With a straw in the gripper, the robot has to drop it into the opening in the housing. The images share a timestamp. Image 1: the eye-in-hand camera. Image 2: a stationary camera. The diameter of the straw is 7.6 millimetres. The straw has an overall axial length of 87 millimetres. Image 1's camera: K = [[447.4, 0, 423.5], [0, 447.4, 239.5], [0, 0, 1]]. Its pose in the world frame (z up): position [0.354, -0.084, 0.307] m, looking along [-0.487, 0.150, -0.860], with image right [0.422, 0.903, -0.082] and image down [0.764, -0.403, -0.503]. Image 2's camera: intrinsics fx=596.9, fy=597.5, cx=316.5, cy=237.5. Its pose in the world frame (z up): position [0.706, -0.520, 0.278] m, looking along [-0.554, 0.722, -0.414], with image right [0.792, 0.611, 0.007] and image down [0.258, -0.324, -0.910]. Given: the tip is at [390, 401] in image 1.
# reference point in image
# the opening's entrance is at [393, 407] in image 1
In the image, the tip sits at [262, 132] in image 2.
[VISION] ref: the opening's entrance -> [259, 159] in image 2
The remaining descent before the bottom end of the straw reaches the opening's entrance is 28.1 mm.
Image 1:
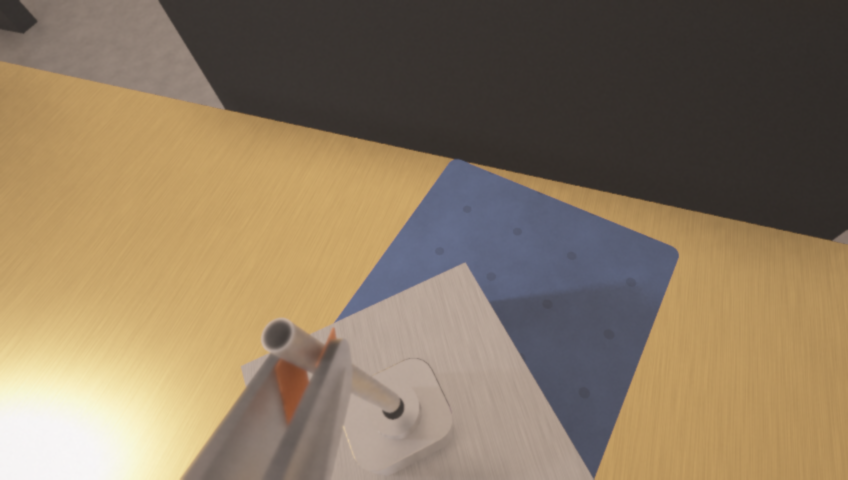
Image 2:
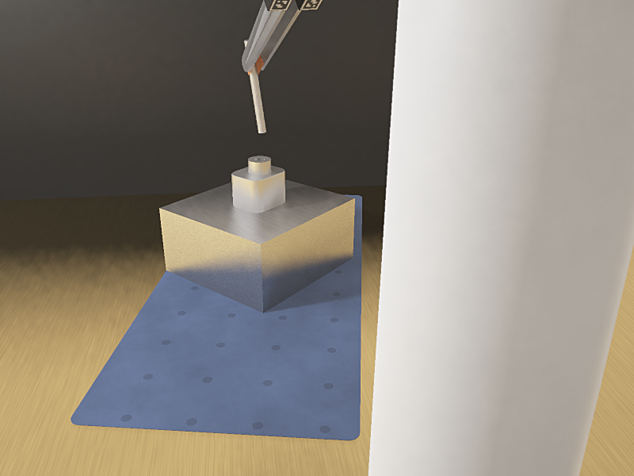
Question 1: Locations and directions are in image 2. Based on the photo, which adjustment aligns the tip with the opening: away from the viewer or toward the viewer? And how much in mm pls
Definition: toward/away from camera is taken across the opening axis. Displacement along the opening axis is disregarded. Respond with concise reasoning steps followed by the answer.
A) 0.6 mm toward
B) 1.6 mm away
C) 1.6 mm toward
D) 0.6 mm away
Image 2: tip at [262, 132], opening at [259, 159]
Image 1: tip at [390, 401], opening at [393, 407]
Let g be the gap along the axis, d the offset away from image 2's camera, and s the offset to the right in image 2
s ≈ 3.8 mm
In image 2 it looks 26.4 mm out along the axis: 0.96 g + 0.29 d = 26.4
In image 1 it looks 0.4 mm across the axis (right is positive): 0.88 d + 0.47 s = 0.4
Solving: g = 28.0 mm, d = -1.6 mm
Final answer: B
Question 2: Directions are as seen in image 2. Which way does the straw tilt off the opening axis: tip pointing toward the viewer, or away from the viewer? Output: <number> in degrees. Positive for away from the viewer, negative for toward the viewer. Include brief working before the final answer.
If it were straight, the straw would be seen about 76° from end-on
It's seen about 72° from end-on
Its top leans 76 - 72 = 4° toward the viewer, so its tip points away from the viewer
Final answer: 4
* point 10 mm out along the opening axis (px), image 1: [389, 403]
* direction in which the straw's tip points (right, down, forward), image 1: [0.21, 0.47, 0.85]
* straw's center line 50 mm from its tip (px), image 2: [254, 81]
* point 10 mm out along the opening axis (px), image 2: [259, 149]
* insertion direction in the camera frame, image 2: [-0.01, 0.91, 0.41]
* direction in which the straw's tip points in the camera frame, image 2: [0.10, 0.87, 0.48]
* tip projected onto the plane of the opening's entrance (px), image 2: [263, 159]
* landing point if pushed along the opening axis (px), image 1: [399, 414]
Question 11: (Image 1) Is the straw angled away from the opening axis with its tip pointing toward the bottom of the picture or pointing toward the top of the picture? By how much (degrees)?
up, 1°
